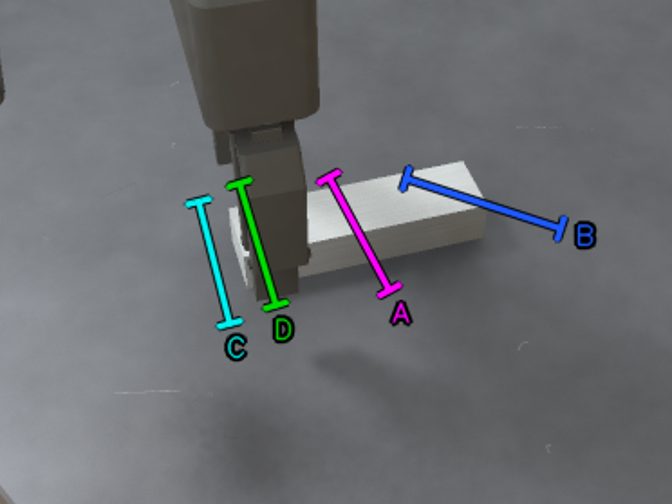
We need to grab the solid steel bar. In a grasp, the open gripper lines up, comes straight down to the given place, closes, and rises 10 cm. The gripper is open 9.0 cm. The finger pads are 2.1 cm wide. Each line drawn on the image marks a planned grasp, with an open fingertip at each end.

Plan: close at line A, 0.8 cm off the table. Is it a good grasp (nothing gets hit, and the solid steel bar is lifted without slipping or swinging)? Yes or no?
Yes
